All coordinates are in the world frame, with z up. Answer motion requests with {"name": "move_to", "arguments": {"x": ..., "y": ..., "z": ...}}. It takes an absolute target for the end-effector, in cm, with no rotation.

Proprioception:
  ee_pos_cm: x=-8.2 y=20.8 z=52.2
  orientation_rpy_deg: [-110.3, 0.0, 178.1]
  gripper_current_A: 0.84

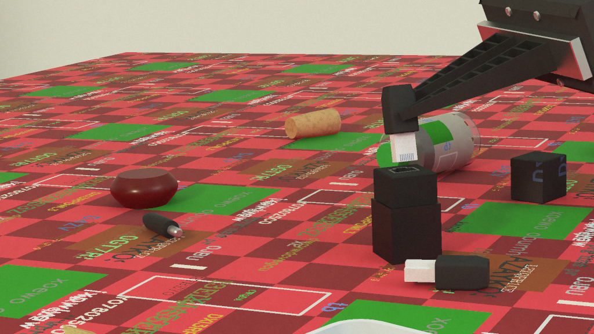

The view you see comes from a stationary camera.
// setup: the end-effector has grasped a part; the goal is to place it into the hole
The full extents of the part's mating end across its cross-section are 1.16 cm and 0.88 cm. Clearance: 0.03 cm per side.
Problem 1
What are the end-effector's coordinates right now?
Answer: x=-8.2 y=20.8 z=52.2
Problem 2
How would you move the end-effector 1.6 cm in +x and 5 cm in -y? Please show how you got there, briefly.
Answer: Now at x=-8.2 y=20.8 z=52.2
Move by x=1.6 y=-5.0 z=0.0
x: -8.2 + 1.6 = -6.6
y: 20.8 - 5.0 = 15.8
z: 52.2 + 0.0 = 52.2
Final answer: {"name": "move_to", "arguments": {"x": -6.6, "y": 15.8, "z": 52.2}}
